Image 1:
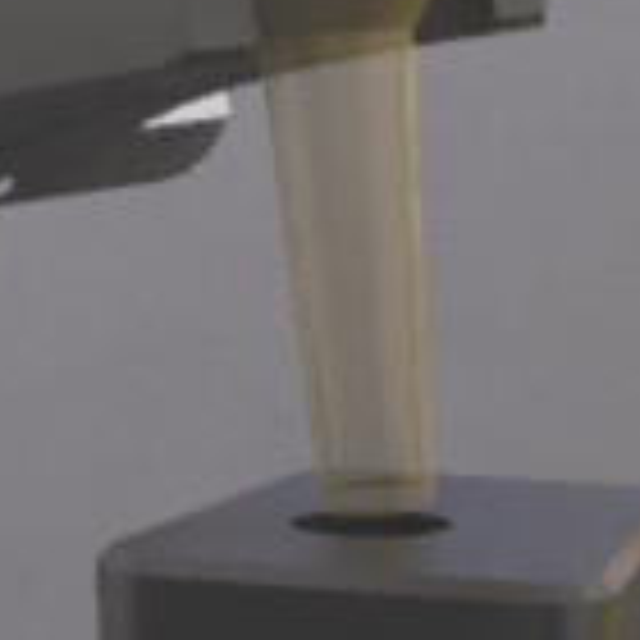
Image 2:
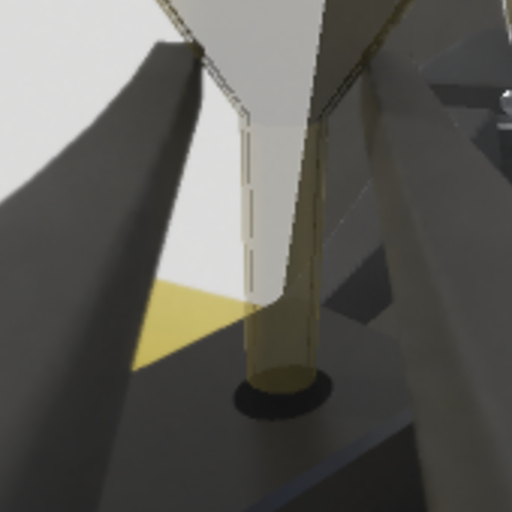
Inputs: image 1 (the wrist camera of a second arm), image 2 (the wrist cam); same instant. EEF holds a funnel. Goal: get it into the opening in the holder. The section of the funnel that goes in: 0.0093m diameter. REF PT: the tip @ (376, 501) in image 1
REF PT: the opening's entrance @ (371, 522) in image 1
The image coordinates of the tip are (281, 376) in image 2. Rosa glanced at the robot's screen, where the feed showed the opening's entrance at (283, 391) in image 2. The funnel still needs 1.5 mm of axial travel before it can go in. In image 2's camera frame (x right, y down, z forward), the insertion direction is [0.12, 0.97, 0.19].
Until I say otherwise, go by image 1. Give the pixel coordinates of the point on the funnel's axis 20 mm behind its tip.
(349, 190)
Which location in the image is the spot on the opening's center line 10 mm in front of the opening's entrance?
(372, 371)
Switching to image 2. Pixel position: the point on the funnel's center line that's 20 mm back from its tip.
(283, 199)
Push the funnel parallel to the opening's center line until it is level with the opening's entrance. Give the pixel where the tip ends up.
(282, 388)
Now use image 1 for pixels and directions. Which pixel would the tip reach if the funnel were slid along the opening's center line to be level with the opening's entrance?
(376, 524)
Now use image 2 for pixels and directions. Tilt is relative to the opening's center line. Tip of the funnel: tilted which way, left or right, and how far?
8° to the left
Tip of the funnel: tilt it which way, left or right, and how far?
8° to the right
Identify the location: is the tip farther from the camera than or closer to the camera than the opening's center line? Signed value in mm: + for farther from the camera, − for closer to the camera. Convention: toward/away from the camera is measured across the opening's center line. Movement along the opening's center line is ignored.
0.6
